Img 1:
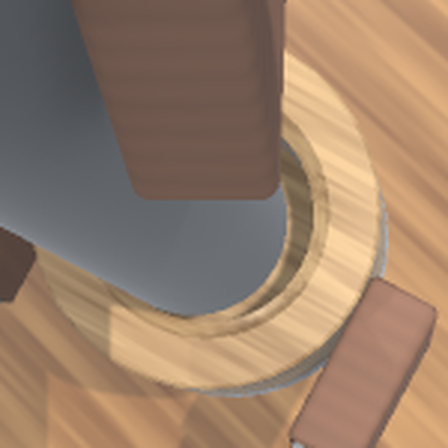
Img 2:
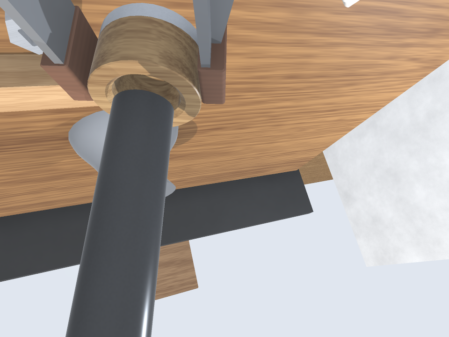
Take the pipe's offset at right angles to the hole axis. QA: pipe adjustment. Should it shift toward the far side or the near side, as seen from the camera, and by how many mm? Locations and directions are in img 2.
Far side, 2 mm

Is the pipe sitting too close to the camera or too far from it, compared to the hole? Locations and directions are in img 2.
Too close
